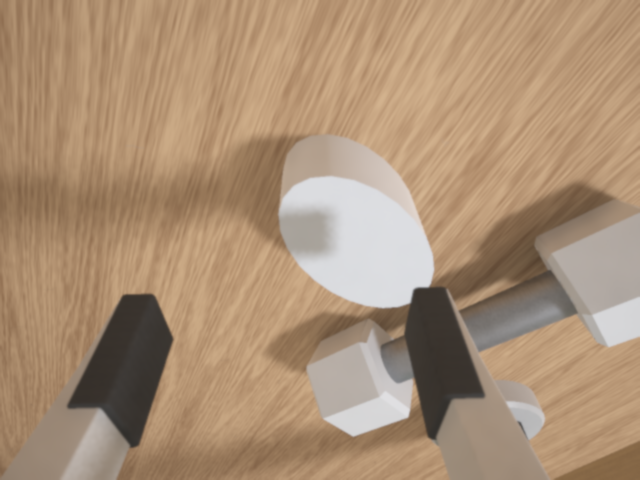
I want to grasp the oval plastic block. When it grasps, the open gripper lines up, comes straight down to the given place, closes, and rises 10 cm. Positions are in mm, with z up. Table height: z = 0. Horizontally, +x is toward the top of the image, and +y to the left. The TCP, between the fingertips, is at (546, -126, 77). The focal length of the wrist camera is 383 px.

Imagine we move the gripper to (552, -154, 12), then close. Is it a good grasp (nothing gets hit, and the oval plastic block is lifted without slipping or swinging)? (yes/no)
yes

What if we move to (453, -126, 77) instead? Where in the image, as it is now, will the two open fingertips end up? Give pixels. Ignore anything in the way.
(217, 445) and (378, 441)

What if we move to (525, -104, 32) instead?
(157, 266) and (329, 262)
